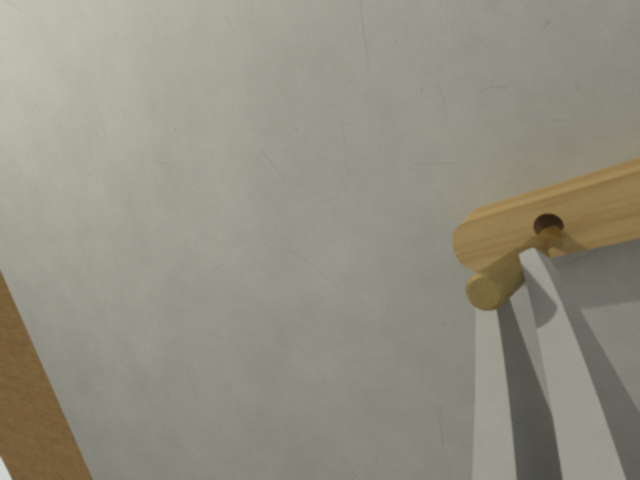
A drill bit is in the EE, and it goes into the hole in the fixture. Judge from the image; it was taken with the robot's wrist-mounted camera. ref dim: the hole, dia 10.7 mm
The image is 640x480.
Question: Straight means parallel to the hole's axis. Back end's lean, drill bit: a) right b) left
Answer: b
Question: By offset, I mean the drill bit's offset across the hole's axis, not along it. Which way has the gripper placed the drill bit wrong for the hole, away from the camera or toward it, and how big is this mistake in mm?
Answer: Away from the camera, 2.8 mm.
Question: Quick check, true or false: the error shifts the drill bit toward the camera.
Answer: False
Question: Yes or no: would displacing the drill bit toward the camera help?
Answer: Yes
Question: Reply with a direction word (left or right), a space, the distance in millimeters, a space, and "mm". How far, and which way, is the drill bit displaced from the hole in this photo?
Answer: right 3.5 mm
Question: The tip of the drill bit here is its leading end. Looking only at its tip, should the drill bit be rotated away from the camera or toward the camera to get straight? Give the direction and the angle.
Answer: Toward the camera, 8°
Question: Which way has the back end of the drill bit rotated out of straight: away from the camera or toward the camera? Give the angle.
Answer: Toward the camera, 8°
